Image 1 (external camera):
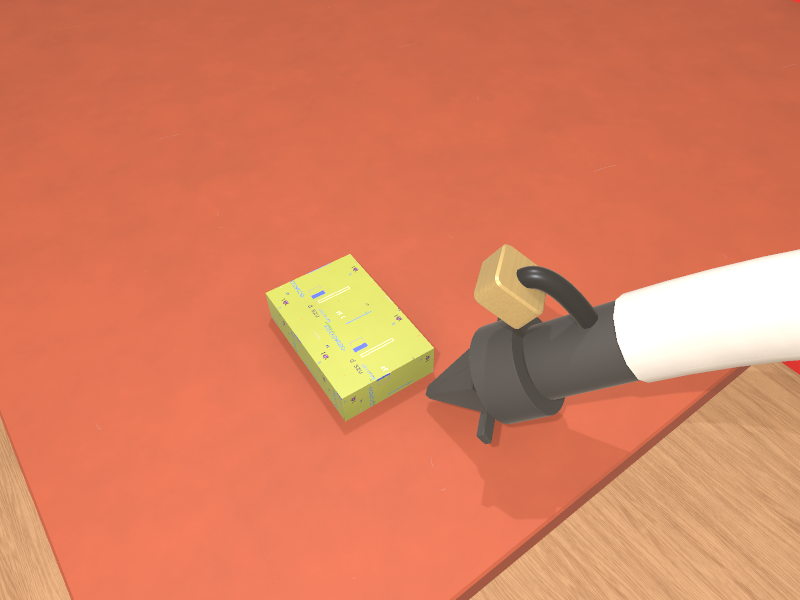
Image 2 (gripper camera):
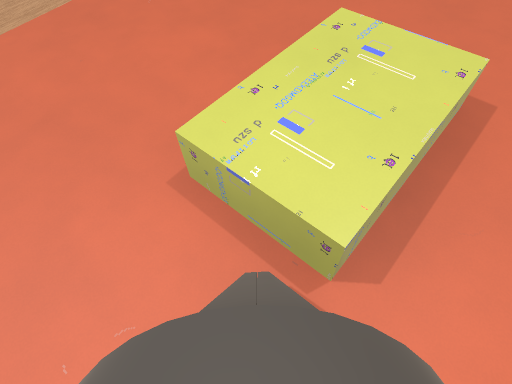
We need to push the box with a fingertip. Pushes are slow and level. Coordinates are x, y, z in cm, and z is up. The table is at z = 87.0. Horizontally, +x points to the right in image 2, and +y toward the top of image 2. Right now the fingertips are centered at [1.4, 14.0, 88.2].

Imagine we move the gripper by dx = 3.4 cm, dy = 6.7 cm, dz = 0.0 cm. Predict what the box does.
It slides along with almost no turn.

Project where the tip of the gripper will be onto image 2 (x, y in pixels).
[327, 141]
